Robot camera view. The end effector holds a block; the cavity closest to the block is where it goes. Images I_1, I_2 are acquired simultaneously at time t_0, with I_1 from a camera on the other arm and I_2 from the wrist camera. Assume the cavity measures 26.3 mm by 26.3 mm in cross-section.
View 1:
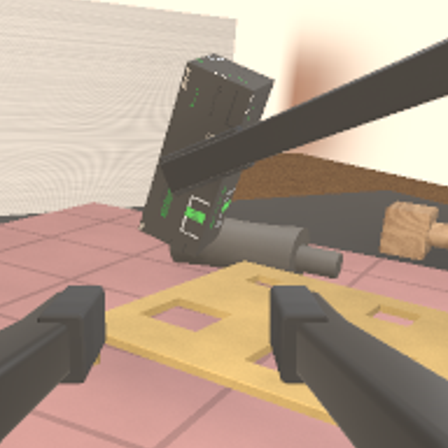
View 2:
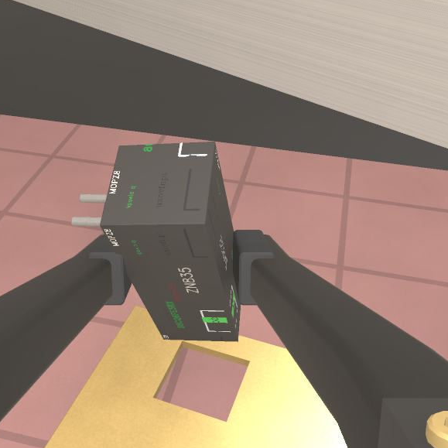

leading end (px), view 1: (179, 233)
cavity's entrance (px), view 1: (186, 313)
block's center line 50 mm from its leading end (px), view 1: (221, 105)
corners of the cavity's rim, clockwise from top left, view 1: (138, 313), (178, 297), (233, 314), (195, 331)
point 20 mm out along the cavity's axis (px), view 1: (190, 264)
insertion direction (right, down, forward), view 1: [-0.08, 0.93, 0.35]
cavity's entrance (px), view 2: (202, 378)
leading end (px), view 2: (204, 307)
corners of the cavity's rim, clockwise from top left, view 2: (182, 340), (250, 361), (226, 422), (152, 397)
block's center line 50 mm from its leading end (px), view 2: (170, 213)
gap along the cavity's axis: 3.10 cm
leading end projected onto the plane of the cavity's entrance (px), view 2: (204, 366)
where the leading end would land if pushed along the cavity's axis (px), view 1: (173, 311)
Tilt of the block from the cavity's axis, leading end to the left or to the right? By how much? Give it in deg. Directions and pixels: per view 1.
left, 13 degrees
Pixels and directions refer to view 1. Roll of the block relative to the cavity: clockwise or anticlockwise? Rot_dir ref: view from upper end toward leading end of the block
anticlockwise
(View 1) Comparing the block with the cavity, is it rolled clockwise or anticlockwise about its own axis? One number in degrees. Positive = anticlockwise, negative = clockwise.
+13
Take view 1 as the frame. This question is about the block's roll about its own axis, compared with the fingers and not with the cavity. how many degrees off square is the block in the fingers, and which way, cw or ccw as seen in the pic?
6° cw
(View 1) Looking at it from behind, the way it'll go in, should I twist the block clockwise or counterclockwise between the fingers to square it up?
counterclockwise
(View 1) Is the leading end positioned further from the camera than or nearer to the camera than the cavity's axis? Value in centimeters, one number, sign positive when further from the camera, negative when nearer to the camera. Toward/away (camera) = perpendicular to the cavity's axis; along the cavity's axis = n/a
+0.16
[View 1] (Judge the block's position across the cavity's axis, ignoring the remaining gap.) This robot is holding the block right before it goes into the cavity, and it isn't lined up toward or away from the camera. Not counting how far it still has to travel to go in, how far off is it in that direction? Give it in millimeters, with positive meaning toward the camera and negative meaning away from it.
-1.6 mm
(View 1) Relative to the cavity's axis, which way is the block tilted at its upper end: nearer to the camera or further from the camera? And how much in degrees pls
nearer, 13 degrees
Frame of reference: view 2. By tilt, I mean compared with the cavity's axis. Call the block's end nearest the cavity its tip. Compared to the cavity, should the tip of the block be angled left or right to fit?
Left.
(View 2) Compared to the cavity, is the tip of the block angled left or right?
Right.
